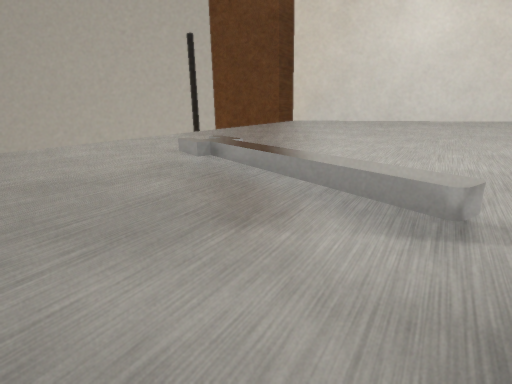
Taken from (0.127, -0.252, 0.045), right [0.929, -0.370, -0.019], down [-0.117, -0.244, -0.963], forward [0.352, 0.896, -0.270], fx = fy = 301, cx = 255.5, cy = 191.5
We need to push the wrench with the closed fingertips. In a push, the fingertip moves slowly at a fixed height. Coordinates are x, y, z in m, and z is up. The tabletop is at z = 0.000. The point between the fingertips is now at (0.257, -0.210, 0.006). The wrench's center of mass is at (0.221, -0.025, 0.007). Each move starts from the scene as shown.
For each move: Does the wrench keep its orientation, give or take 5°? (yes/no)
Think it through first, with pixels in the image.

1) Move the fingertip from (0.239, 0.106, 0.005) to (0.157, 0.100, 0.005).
Center of mass: (261, 155)
Path: (233, 142) to (165, 146)
Looking along the push, its line passes 0.130 m right of the center of mass.
Pushing on the right turns it counterclockwise.
Answer: no

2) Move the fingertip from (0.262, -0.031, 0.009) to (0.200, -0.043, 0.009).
Center of mass: (261, 155)
Path: (308, 150) to (244, 158)
Looking along the push, its line passes 0.013 m left of the center of mass.
Pushing on the left turns it clockwise.
Answer: no

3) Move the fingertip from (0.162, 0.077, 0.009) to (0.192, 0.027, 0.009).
Center of mass: (261, 155)
Path: (172, 144) to (211, 148)
Looking along the push, its line passes 0.001 m left of the center of mass.
That leaves almost no lever to turn it.
Answer: yes

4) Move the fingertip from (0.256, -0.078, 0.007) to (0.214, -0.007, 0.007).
Center of mass: (261, 155)
Path: (336, 162) to (245, 153)
Looking along the push, its line passes 0.003 m right of the center of mass.
That leaves almost no lever to turn it.
Answer: yes

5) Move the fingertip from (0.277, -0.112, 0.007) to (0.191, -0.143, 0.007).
Center of mass: (261, 155)
Path: (396, 167) to (303, 196)
Looking along the push, its line passes 0.100 m left of the center of mass.
Pushing on the left turns it clockwise.
Answer: no
